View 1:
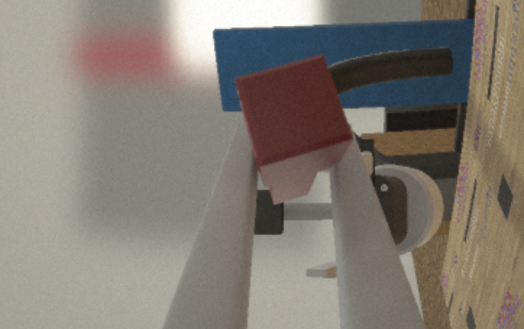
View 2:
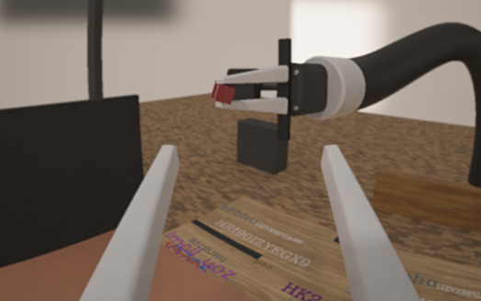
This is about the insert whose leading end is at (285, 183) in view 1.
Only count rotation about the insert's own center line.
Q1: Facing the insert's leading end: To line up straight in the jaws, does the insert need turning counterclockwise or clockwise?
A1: counterclockwise

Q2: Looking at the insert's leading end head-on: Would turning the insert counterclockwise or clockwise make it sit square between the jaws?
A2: counterclockwise

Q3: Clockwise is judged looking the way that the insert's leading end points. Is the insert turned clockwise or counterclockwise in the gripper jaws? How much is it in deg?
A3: counterclockwise, 17°

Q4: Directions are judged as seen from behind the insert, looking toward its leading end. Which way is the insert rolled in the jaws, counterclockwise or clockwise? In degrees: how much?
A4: counterclockwise, 17°
